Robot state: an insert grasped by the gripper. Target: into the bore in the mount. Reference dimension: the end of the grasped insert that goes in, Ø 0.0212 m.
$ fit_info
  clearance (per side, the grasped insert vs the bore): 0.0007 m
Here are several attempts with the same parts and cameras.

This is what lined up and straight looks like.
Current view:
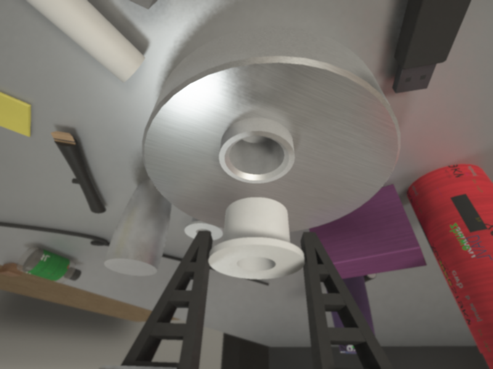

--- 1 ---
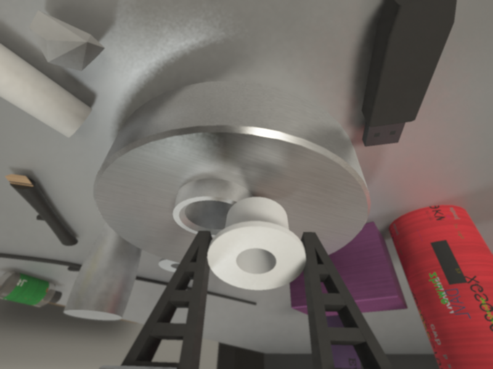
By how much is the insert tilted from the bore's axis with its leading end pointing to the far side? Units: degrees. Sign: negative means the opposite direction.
17
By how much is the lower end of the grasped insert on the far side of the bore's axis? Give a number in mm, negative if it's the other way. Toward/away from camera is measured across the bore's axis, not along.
-6.8
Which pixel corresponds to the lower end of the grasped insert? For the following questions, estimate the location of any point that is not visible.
[256, 220]
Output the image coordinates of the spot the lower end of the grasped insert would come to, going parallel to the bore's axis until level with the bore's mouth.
[256, 212]
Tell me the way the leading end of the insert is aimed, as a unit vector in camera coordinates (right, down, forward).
[0.05, -0.57, 0.82]

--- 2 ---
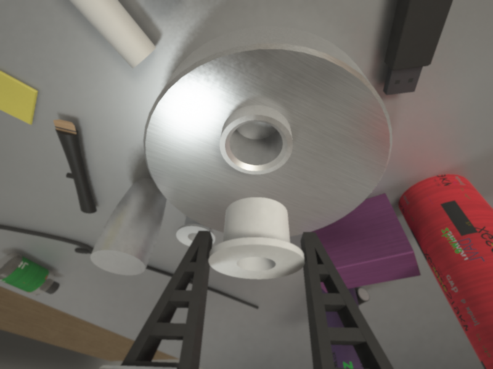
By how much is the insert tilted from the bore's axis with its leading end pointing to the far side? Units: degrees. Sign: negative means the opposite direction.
-7
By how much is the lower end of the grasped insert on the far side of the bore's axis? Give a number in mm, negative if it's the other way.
4.9
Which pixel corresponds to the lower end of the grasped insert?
[256, 214]
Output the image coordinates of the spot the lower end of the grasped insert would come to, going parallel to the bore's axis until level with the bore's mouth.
[257, 156]
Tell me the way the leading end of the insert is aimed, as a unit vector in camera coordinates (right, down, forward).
[0.03, -0.79, 0.61]
